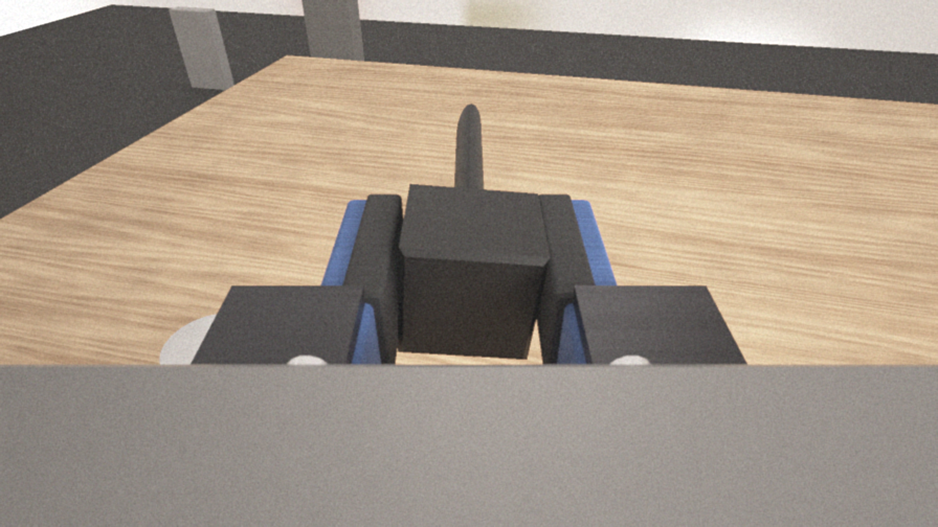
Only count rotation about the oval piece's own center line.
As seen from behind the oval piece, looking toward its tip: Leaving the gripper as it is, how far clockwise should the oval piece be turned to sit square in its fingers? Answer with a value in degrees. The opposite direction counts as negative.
-5
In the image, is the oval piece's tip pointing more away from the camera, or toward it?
away
